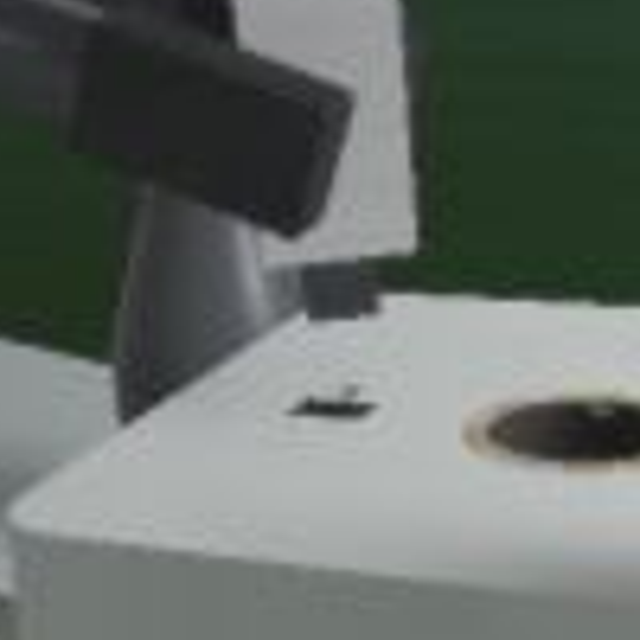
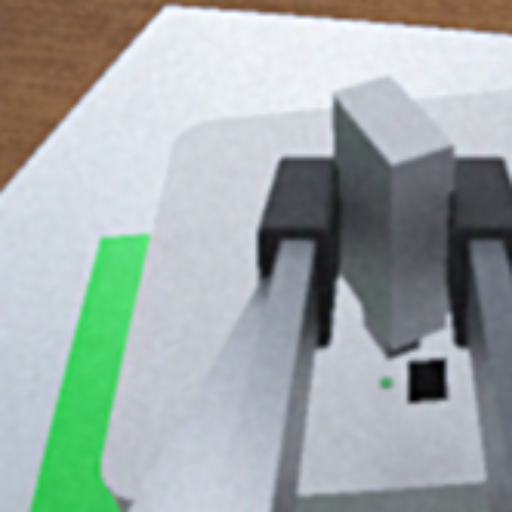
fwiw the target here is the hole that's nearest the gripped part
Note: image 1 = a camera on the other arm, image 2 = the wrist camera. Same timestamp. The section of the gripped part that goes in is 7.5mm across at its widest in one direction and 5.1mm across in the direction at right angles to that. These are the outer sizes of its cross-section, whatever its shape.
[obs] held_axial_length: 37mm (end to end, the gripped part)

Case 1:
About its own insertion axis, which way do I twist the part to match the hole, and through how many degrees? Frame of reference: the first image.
Clockwise, through 27 degrees.
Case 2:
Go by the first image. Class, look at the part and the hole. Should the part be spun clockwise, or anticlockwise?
clockwise
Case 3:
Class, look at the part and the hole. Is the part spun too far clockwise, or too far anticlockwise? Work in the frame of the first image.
anticlockwise
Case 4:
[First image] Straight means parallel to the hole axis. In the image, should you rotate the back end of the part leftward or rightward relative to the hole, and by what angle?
Rightward, 2°
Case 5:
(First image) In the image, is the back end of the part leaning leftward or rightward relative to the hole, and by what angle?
Leftward, 2°
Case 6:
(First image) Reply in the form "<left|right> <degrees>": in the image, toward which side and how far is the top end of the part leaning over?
left 2
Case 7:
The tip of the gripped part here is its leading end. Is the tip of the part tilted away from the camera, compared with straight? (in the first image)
Yes
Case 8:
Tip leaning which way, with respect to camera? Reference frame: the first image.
Away from the camera.
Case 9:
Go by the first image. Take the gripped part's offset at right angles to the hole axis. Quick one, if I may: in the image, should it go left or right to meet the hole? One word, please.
left
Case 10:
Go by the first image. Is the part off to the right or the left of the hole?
It's off to the right.
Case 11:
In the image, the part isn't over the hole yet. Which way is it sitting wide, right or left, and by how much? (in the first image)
Right, 1.5 mm
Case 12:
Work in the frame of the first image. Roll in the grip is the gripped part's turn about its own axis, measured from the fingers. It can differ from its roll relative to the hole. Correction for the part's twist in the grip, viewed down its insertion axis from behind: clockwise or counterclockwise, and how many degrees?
Clockwise 27°
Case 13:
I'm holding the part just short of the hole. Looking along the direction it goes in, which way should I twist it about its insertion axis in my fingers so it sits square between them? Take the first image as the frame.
Clockwise
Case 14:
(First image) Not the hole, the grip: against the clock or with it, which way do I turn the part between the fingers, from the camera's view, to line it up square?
with
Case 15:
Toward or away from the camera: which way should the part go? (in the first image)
Toward the camera
